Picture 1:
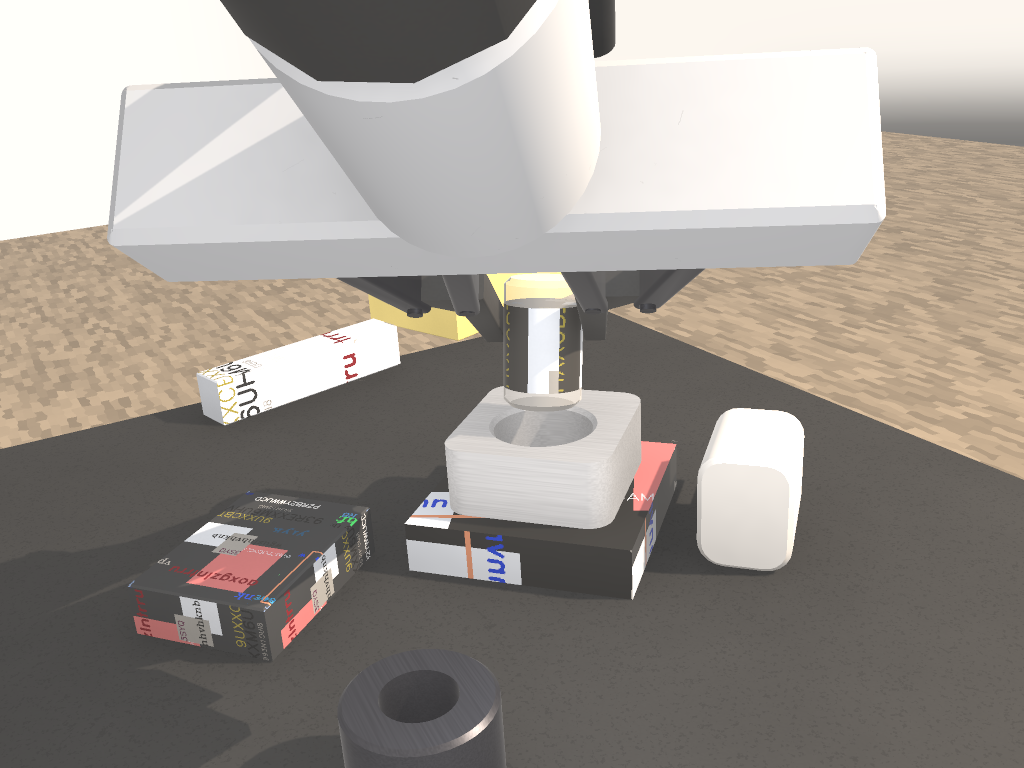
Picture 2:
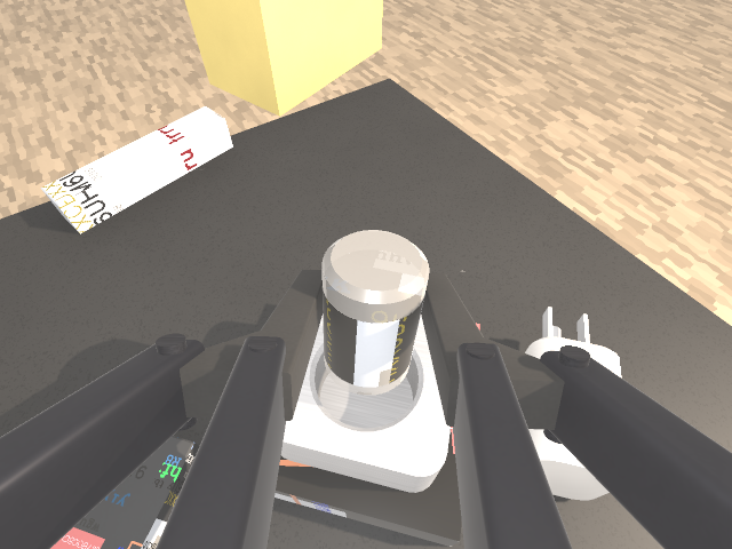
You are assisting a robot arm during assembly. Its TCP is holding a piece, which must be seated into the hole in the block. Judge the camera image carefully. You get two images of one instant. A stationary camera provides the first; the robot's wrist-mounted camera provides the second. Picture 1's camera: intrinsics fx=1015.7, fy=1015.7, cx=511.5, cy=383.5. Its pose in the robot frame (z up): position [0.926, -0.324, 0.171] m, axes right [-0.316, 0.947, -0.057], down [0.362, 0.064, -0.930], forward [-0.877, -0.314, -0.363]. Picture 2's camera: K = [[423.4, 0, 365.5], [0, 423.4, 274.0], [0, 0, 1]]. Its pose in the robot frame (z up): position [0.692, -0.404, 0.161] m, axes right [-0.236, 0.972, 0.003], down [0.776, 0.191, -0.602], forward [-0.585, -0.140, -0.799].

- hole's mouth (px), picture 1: (543, 423)
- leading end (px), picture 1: (542, 403)
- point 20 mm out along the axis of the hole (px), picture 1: (540, 365)
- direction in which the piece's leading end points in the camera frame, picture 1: [-0.01, 0.98, 0.21]
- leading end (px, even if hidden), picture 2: (366, 361)
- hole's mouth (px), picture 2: (366, 373)
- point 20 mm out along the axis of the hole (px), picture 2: (366, 342)
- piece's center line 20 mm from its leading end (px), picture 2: (370, 316)
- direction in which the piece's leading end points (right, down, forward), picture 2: [-0.05, 0.72, 0.69]
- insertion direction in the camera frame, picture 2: [0.00, 0.60, 0.80]
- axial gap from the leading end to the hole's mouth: 7 mm
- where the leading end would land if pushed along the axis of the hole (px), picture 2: (366, 370)
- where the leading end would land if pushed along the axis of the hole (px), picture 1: (543, 422)
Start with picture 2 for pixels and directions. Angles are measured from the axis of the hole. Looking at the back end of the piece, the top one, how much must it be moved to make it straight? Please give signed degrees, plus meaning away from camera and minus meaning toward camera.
-9°
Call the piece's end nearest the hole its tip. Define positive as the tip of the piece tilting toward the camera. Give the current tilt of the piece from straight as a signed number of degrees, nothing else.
9
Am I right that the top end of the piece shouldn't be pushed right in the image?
Yes
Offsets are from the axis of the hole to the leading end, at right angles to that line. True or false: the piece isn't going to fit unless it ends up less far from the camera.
True
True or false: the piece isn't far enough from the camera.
False
